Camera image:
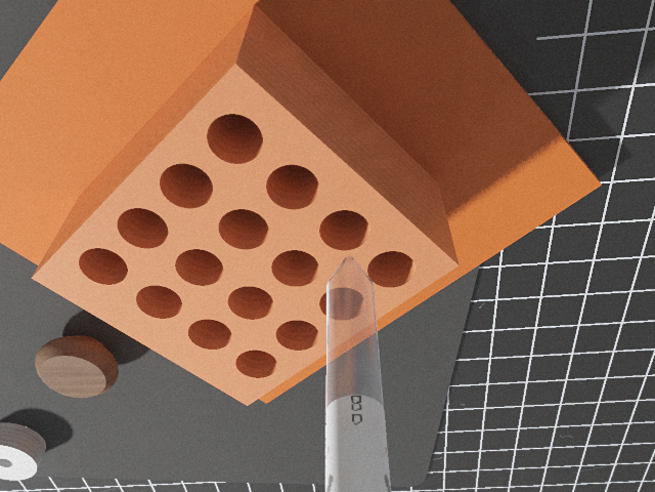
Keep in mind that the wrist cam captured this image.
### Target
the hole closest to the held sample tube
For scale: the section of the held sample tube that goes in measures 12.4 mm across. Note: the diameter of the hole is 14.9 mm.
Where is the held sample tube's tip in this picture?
[349, 260]
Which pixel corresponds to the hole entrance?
[344, 230]
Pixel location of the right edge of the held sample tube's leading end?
[354, 260]
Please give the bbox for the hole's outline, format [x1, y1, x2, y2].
[319, 210, 369, 250]
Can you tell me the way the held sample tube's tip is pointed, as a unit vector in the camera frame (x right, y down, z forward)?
[0.00, -0.63, 0.78]
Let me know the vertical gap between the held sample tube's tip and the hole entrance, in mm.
13.9 mm
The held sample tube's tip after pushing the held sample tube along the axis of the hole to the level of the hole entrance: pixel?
[348, 230]
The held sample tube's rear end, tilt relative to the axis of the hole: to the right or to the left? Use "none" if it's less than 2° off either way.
none
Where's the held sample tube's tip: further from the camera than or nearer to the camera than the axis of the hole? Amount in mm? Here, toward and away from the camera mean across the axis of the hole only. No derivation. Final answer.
0.0 mm
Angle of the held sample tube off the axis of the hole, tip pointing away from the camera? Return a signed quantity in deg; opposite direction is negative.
0
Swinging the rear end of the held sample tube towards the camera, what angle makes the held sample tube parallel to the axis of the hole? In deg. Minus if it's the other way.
0
